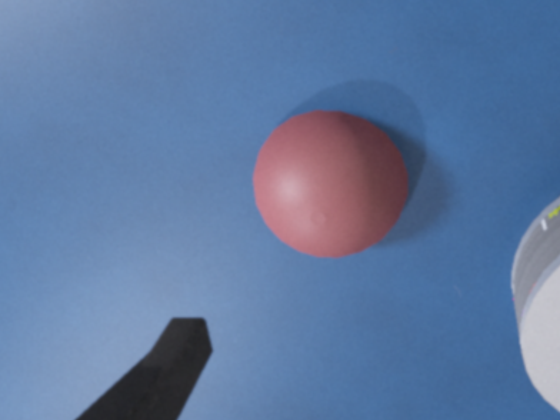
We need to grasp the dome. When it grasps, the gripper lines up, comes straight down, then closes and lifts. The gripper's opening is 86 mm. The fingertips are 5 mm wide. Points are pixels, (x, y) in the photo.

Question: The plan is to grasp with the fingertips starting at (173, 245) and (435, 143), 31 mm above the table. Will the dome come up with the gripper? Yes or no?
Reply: No
